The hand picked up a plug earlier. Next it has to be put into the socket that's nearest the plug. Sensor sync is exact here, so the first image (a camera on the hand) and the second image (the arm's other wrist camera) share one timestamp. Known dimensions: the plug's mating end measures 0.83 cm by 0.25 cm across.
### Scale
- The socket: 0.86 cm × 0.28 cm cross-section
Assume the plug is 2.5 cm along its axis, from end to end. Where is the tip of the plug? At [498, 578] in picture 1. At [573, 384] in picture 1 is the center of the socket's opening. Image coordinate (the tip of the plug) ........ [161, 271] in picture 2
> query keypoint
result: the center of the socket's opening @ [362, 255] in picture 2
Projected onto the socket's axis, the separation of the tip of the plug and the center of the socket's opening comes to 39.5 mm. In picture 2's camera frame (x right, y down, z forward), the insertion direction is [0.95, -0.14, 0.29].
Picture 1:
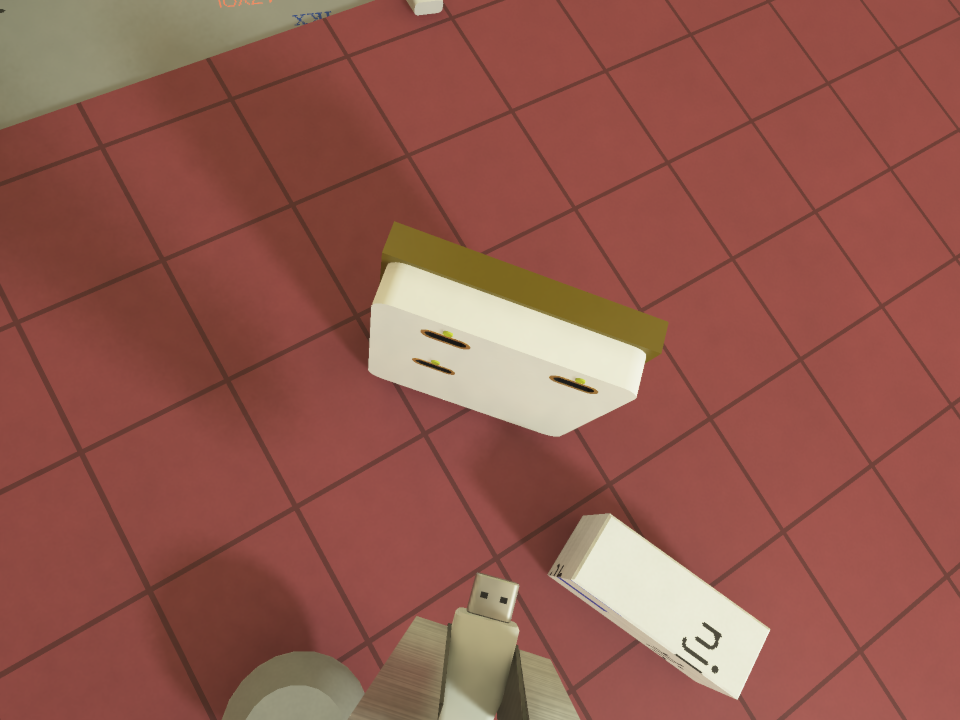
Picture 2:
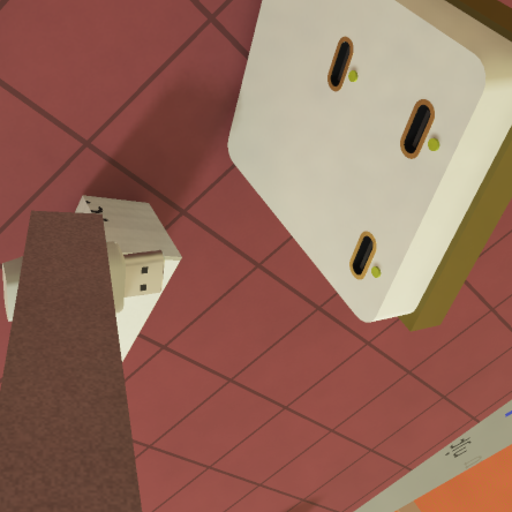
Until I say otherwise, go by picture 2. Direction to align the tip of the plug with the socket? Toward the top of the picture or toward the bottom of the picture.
down
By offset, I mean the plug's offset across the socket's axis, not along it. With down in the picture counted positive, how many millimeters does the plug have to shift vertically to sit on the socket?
3.6 mm
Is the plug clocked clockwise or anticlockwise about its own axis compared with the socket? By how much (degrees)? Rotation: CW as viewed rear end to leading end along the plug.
5° anticlockwise
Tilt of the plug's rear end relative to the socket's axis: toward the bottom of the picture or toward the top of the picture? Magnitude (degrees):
3° up
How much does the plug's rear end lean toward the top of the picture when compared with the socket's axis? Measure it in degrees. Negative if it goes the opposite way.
3
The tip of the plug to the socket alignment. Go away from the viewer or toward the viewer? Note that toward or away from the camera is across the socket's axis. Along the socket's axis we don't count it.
away
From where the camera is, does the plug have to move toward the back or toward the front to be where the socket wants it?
back
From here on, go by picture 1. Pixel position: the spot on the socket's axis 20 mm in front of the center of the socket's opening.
[547, 481]
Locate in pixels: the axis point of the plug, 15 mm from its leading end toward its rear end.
[476, 662]
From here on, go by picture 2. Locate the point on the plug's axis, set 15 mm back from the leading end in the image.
[70, 283]
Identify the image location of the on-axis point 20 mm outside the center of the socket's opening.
[265, 274]
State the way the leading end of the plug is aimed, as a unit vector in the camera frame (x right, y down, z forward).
[0.98, -0.11, 0.18]
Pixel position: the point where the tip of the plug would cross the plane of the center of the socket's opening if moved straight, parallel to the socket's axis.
[365, 234]
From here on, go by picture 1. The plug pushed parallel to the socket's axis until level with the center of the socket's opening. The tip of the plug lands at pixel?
[553, 379]
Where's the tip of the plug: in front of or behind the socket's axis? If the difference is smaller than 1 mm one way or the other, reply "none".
none
